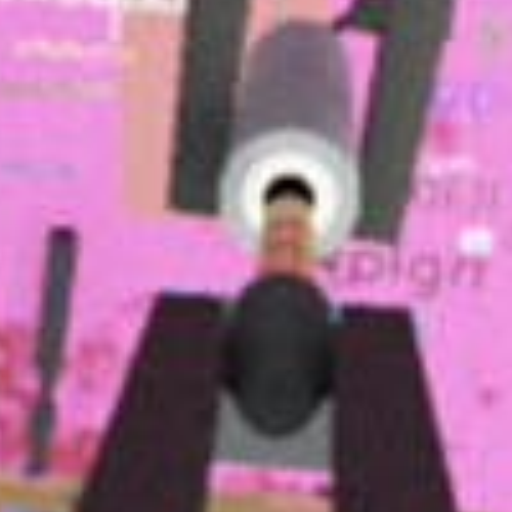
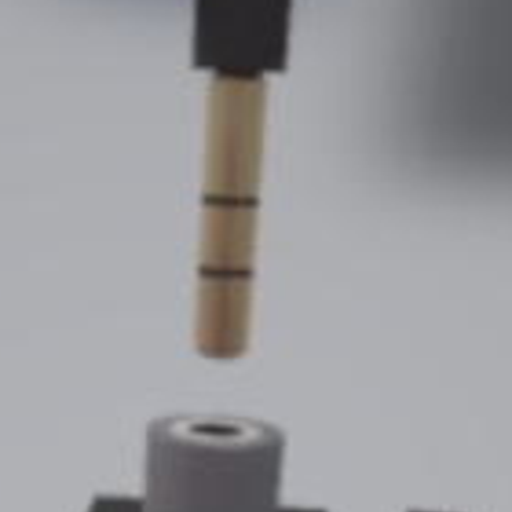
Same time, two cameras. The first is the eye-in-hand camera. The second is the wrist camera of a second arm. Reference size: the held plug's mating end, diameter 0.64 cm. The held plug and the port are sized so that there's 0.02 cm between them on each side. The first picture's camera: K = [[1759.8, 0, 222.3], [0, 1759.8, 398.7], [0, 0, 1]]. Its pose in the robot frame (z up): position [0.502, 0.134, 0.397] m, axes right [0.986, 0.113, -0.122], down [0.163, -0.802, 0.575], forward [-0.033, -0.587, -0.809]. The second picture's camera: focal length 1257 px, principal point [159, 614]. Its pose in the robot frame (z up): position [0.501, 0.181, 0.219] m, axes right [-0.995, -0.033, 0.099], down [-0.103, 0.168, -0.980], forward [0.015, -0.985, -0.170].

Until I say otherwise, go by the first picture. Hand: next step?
It's lined up and straight, so push it straight in.
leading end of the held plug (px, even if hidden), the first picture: [288, 222]
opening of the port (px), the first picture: [289, 198]
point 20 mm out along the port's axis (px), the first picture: [285, 255]
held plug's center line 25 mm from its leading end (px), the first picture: [283, 301]
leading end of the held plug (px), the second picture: [220, 356]
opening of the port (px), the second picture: [215, 430]
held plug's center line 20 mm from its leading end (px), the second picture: [232, 171]
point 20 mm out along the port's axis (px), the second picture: [228, 253]
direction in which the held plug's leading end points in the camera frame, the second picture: [-0.05, 0.93, 0.37]
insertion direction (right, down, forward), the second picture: [-0.05, 0.93, 0.37]
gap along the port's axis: 8.6 mm
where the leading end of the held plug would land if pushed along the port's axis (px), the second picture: [215, 430]
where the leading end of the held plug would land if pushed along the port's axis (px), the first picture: [290, 199]
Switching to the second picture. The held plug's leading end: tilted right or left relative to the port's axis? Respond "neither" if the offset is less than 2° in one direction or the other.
neither
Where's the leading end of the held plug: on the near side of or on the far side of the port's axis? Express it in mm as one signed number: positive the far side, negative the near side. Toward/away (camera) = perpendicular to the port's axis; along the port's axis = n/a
0.0
